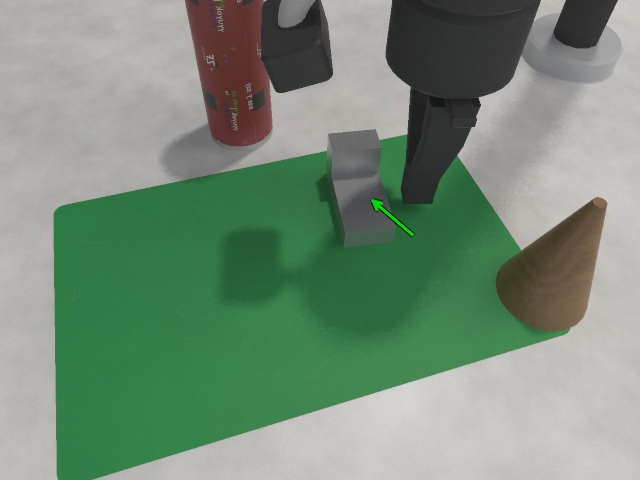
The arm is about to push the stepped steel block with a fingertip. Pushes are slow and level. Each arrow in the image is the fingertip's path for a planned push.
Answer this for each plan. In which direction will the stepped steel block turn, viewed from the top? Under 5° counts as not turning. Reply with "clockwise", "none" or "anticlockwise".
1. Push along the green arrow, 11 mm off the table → clockwise
